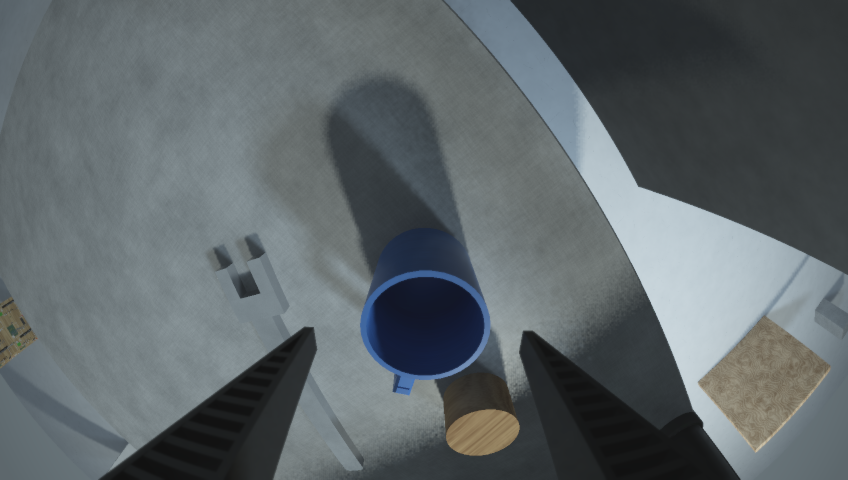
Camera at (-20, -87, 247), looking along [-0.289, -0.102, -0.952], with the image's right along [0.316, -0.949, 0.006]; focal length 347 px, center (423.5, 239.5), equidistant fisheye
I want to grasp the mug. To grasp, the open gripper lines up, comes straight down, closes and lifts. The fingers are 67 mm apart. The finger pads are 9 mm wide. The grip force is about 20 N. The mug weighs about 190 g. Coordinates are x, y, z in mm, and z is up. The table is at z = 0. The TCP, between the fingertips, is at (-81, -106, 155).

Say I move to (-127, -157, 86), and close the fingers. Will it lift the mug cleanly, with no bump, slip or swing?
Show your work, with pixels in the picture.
Open fingertips: (419, 358) and (532, 355)
Their height above the table: 86 mm
Way in: clear.
Between the pads: nothing. They close 4 mm short of it.
Answer: No.

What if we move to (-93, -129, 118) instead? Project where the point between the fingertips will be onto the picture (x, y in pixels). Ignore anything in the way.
(460, 329)

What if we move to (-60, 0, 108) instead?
(212, 167)
